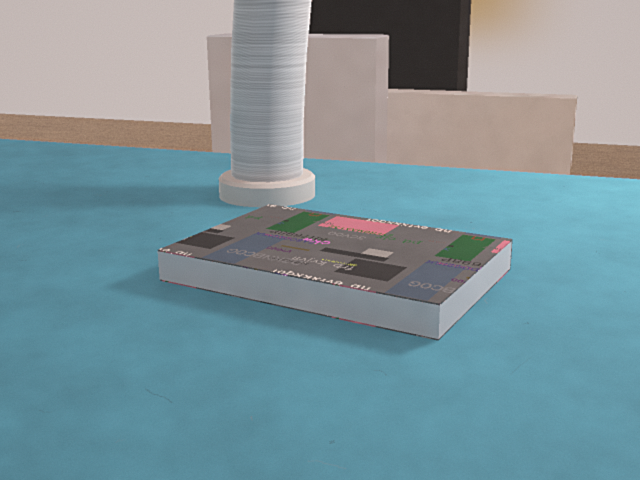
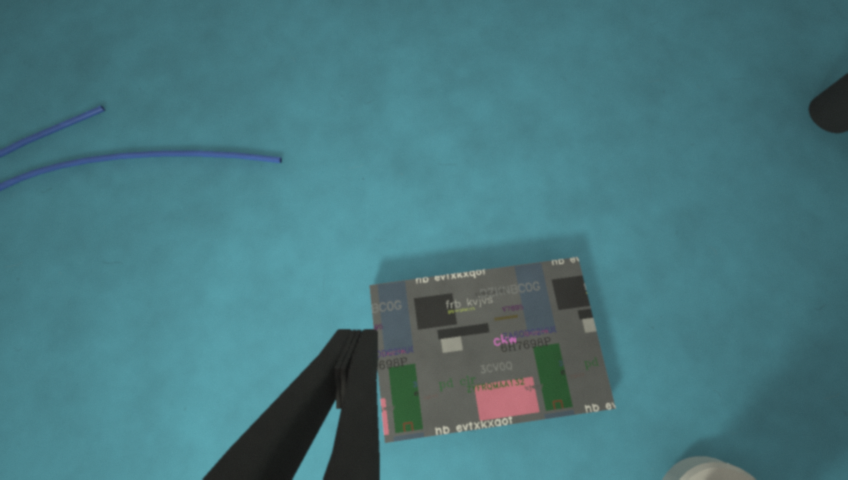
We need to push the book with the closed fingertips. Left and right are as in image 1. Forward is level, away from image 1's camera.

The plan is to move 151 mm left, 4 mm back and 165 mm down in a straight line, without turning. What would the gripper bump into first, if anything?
Nothing
